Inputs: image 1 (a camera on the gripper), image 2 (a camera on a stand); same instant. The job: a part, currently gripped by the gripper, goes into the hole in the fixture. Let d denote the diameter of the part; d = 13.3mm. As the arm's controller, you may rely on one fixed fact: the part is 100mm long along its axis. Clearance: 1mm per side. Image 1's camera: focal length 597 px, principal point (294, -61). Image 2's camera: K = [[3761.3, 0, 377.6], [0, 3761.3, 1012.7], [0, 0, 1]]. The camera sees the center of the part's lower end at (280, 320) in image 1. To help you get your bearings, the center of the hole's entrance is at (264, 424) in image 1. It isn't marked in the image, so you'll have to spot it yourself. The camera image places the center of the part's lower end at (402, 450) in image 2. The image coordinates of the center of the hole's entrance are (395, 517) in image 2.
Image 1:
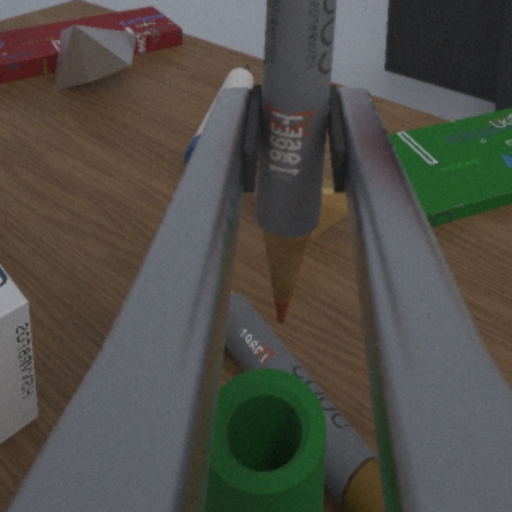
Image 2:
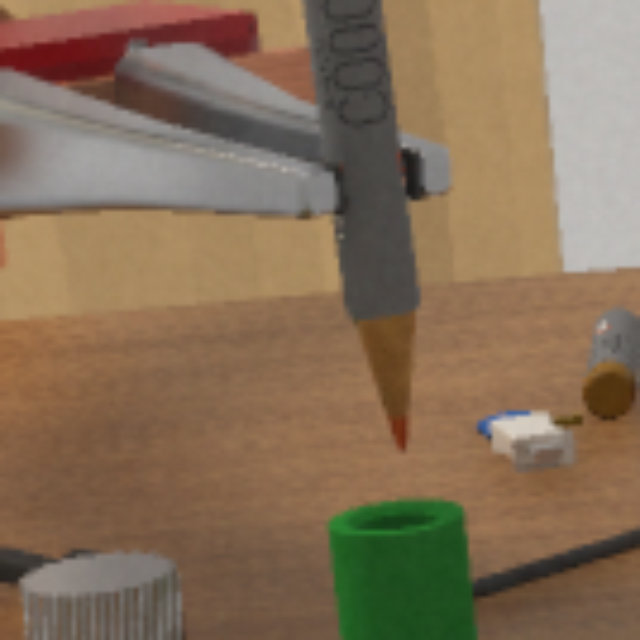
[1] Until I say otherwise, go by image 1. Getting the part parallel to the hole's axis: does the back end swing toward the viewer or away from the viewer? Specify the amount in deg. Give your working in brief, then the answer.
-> Leading end at (280, 320)
50 mm back along its center line: (295, 105)
If it were straight, that would be at (285, 106)
The difference has a component of 1.7 px away from the viewer
At about 2.48 px/mm, that's 1.7 / 2.48 = 0.7 mm
Its back end leans asin(0.7 / 50) = 1° that way, so its leading end points toward the viewer
Answer: Toward, 1°
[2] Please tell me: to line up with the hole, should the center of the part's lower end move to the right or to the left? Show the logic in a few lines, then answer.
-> Leading end at (280, 320), hole at (264, 424)
Gap along the axis ≈ 14.5 mm
Pushed straight in, it lands at (279, 376)
Its miss has a component of 14.2 px to the right
Scale that way ≈ 4.76 px/mm
Offset = 14.2 / 4.76 = 3.0 mm
Answer: Left
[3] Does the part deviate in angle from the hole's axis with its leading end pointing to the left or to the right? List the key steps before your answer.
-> Leading end at (280, 320)
50 mm back along its center line: (295, 105)
If it were straight, that would be at (285, 106)
The difference has a component of 10.0 px to the right
At about 5.09 px/mm, that's 10.0 / 5.09 = 2.0 mm
Its back end leans asin(2.0 / 50) = 2° that way, so its leading end points to the left
Answer: Left
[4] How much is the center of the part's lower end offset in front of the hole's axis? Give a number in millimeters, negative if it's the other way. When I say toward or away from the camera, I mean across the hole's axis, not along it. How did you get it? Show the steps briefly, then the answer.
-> Image 1: leading end at (280, 320), hole at (264, 424)
Image 2: leading end at (402, 450), hole at (395, 517)
Let g be the gap along the axis, d the offset away from image 1's camera, and s the offset to the right in image 1
s ≈ 3.0 mm
In image 1 it looks 17.2 mm out along the axis: 0.62 g + 0.78 d - 0.01 s = 17.2
In image 2 it looks 11.4 mm out along the axis: 0.97 g - 0.22 d - 0.12 s = 11.4
Solving: g = 14.5 mm, d = 10.6 mm
Answer: -10.6
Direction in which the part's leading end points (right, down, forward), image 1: [-0.06, 0.98, 0.20]
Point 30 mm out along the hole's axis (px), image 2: (378, 353)
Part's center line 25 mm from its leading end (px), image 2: (383, 312)
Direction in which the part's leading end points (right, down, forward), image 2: [0.13, 0.91, 0.40]
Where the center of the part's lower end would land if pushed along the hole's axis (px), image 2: (411, 530)
